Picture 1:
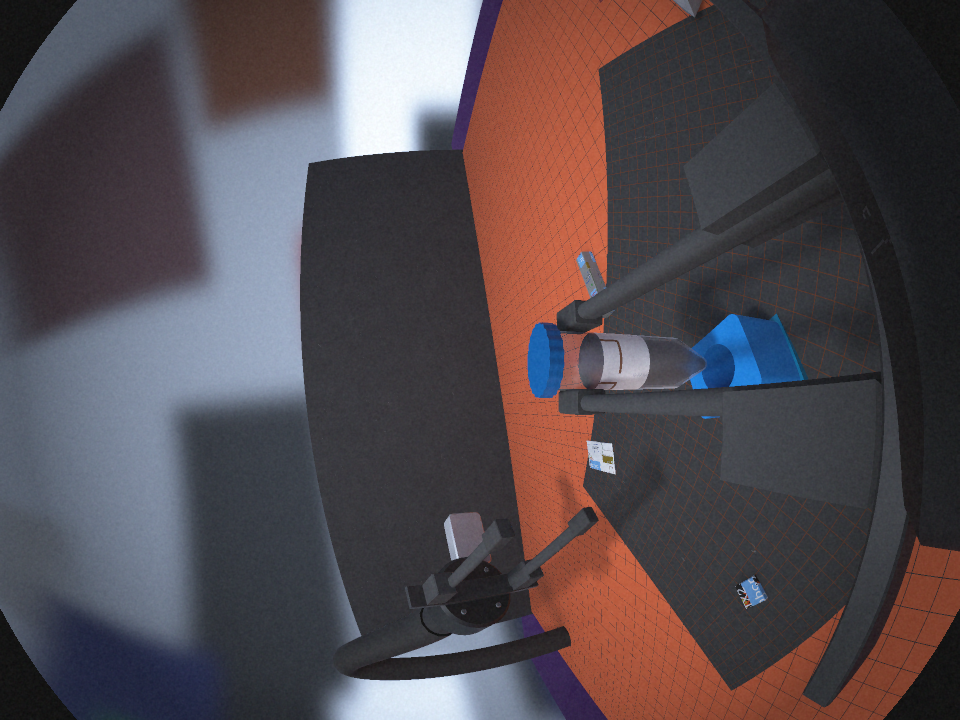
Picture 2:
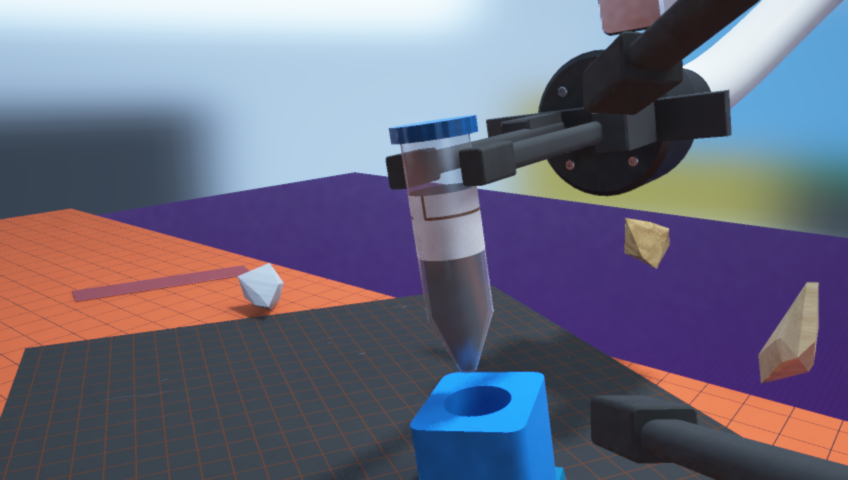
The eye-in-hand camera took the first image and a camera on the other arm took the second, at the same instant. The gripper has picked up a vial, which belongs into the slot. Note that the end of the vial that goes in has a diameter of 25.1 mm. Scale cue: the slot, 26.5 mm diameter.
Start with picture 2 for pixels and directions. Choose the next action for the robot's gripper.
Shift the vial 2 mm right and 1 mm towards the camera. Then push it straight in.
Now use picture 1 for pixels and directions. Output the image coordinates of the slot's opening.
[717, 368]
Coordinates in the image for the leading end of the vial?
[703, 363]
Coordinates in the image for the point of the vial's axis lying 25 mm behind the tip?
[669, 363]
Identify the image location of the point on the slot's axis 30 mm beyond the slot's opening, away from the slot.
[679, 367]
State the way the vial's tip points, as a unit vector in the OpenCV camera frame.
[0.99, 0.02, 0.13]
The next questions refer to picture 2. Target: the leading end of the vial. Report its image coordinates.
[468, 370]
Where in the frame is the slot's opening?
[477, 400]
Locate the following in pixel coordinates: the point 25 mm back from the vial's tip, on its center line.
[459, 308]
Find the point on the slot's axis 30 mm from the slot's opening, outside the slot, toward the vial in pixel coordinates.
[466, 326]
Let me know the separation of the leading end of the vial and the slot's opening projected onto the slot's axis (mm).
12
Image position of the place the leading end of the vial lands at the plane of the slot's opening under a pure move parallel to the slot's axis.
[472, 399]
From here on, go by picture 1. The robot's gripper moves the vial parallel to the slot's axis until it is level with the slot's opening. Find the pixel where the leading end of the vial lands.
[717, 364]
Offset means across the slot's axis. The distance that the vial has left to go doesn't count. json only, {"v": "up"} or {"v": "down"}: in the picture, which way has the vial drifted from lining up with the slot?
{"v": "up"}
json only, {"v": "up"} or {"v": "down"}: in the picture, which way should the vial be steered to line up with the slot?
{"v": "down"}
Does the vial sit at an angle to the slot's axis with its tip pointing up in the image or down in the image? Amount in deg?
0°
